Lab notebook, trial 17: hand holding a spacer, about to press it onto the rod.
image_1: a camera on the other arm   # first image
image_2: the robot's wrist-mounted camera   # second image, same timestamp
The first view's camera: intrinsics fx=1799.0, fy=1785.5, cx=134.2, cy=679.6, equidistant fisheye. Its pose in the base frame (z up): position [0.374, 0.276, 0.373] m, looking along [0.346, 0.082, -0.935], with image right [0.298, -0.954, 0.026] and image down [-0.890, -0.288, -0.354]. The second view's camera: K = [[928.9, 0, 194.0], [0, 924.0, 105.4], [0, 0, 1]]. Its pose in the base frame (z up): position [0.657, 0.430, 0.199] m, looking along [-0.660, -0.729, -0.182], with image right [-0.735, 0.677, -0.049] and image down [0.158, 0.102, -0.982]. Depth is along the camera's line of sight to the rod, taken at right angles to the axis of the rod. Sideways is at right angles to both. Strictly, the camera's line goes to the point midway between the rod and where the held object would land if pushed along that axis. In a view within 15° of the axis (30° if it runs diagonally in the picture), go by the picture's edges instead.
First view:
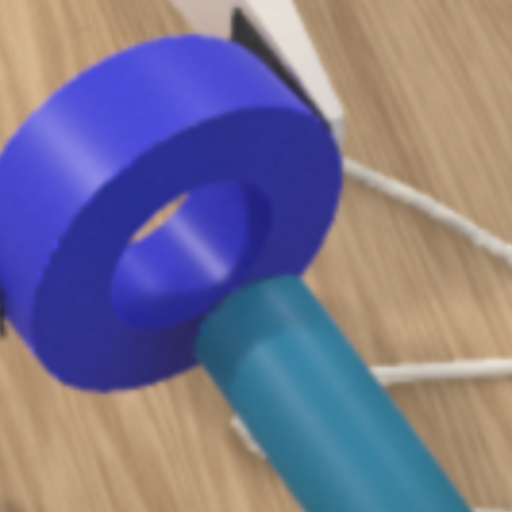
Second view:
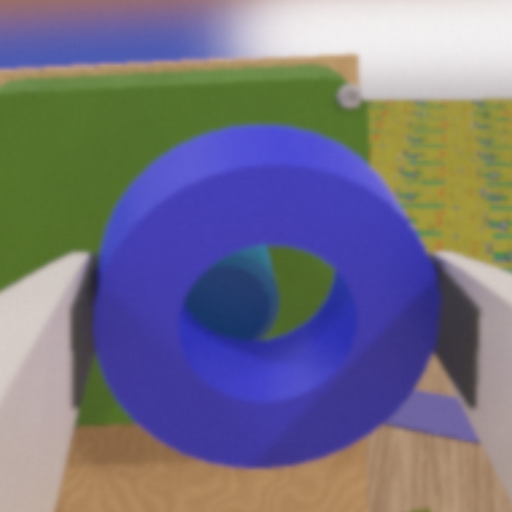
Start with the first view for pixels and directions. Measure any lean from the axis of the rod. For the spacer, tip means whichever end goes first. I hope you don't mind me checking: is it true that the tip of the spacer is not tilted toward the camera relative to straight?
No
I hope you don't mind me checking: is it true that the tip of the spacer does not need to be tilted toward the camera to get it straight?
Yes
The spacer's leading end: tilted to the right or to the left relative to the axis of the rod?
right
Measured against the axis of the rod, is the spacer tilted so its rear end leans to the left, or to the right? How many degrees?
4.7° left
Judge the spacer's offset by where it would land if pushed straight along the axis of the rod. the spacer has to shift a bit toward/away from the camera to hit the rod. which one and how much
away, 11.8 mm
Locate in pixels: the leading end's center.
(192,256)
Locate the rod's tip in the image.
(244,311)
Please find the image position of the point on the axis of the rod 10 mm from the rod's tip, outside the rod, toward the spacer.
(212,268)
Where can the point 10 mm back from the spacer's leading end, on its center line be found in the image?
(159,218)
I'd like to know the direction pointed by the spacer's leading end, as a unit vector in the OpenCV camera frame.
[0.53, 0.74, -0.41]
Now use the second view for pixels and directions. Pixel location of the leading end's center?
(255,271)
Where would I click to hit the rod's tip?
(226,307)
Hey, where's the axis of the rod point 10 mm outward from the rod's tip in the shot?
(228,327)
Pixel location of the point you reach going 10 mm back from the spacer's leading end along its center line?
(261,297)
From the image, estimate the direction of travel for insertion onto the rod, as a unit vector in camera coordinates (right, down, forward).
[-0.01, -0.18, 0.98]
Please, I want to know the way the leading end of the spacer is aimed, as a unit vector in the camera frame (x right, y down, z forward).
[-0.05, -0.31, 0.95]
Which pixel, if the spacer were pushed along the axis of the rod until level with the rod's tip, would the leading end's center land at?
(252,257)
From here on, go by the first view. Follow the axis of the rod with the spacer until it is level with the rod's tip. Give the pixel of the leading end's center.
(218,291)
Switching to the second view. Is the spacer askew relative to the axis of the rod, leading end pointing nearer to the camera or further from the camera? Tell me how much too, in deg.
7.8° nearer
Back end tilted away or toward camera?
away
